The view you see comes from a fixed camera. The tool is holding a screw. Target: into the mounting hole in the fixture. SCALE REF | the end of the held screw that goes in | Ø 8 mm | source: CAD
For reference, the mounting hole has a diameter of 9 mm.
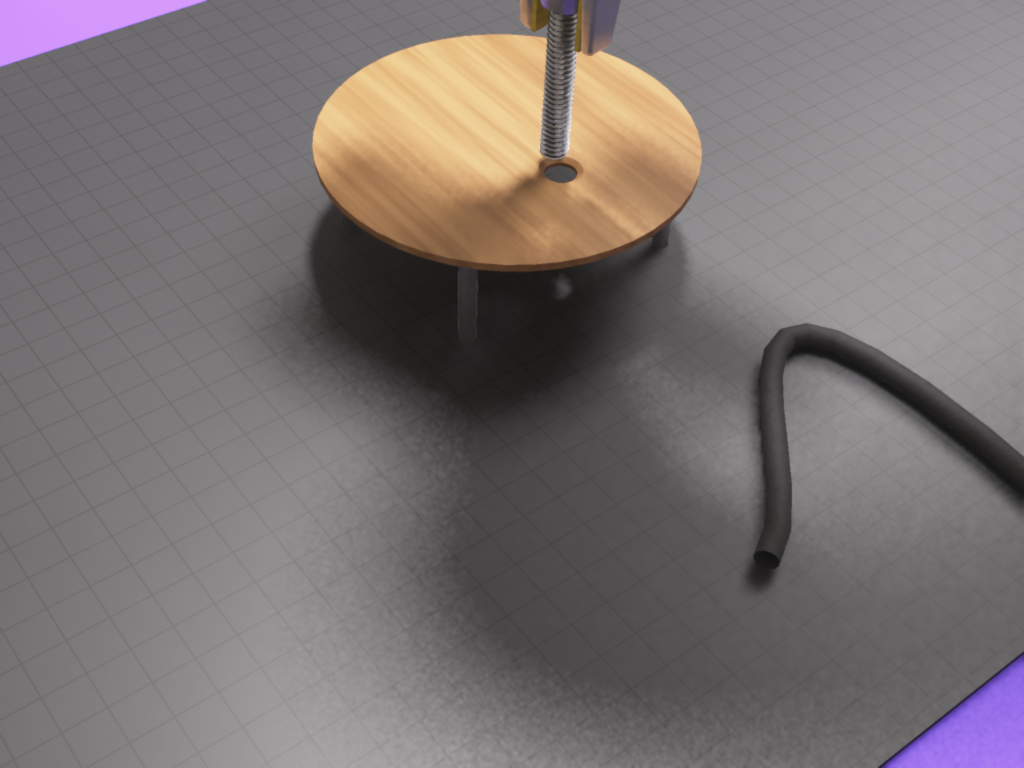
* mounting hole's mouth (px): [560, 169]
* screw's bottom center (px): [553, 151]
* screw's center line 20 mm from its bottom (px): [558, 91]
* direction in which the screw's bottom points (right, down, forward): [-0.04, 0.65, 0.76]
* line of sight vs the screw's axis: 50°
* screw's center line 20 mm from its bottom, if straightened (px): [558, 87]
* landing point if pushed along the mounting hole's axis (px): [553, 161]
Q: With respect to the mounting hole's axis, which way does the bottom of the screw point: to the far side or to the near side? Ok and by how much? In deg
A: 4° to the far side
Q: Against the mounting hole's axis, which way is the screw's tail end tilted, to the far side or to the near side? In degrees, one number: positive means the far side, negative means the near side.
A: -4
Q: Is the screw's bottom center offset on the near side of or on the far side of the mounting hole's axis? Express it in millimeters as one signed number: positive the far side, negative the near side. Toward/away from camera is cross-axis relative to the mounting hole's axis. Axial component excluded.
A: 3.5
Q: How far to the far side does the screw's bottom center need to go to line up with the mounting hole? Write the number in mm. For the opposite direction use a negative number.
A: -3.5
